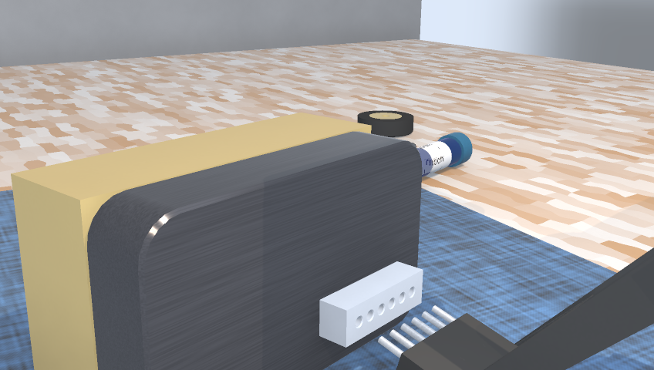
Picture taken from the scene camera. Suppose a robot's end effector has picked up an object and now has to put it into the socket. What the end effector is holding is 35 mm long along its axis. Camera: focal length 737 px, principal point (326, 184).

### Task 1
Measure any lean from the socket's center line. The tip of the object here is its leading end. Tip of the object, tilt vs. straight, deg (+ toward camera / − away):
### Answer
7°

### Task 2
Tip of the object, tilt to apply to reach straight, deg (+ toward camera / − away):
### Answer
-7°

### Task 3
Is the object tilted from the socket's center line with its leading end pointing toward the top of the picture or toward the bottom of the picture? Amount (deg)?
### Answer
up, 14°

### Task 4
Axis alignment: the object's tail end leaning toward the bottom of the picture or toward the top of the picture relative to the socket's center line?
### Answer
down

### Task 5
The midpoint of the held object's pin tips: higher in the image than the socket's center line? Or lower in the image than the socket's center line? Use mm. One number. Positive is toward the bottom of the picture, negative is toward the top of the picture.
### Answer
2.3

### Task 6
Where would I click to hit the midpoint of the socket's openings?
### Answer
(386, 306)

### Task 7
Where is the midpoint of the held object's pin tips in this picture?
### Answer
(408, 323)

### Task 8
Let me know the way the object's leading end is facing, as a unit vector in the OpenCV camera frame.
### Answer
[-0.72, -0.45, 0.54]

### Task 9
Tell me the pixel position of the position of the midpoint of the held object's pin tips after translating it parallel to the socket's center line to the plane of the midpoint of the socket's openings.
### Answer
(386, 314)

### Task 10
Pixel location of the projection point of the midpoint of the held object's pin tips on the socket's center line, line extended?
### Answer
(408, 314)

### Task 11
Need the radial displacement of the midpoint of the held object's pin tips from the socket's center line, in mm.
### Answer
2.7 mm
